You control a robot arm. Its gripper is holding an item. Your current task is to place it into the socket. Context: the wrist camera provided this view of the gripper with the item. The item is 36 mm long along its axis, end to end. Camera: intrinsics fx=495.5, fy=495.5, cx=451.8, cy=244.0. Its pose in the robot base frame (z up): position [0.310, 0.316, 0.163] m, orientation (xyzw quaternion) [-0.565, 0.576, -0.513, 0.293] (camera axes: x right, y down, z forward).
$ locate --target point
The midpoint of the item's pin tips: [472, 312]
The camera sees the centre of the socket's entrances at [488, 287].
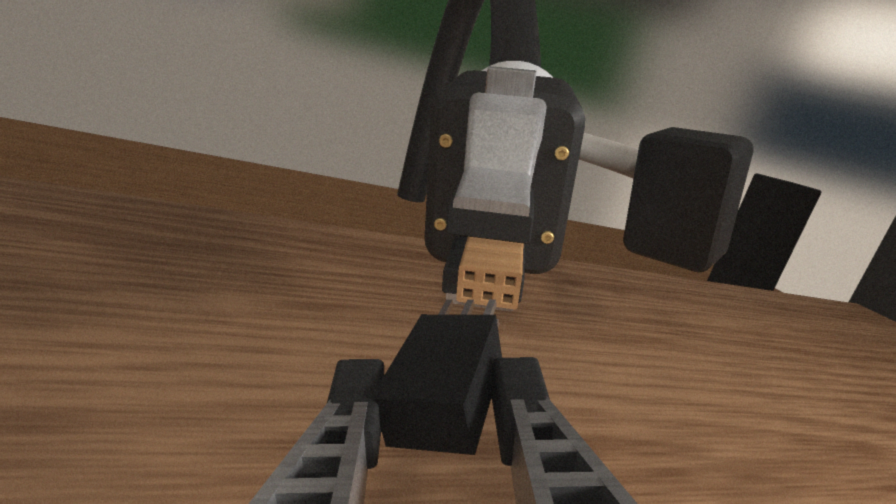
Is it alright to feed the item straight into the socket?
Not yet. Tilt the item's rear end 7° right, pivoting on its tip. Turn it 14° clockwise, as seen from its rear end. Move the item 2.7 mm right. Then push it straight in.
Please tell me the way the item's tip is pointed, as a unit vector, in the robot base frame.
[0.89, -0.41, 0.17]
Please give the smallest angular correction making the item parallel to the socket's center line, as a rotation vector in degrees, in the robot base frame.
[-1, 1, 7]
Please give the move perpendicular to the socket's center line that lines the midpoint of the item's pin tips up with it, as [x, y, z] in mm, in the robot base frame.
[-0.9, -2.5, 0.5]
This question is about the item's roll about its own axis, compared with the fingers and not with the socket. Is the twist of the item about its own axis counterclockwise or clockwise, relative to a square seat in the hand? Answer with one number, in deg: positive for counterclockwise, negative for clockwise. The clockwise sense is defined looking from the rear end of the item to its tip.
+11
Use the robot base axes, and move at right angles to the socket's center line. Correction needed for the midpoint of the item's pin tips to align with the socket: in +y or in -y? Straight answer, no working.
-y
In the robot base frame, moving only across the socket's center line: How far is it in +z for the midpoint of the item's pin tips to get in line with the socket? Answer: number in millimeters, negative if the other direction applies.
+0.5
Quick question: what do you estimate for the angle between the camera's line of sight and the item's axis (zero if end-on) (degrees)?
35
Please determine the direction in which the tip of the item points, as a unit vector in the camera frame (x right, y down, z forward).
[0.27, -0.40, 0.88]
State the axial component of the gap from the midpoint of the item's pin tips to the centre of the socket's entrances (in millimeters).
11.8
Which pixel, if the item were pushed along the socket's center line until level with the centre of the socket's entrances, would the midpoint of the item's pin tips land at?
[477, 286]
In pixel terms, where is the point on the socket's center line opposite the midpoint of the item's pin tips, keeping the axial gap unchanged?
[484, 313]
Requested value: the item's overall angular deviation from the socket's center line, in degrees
7
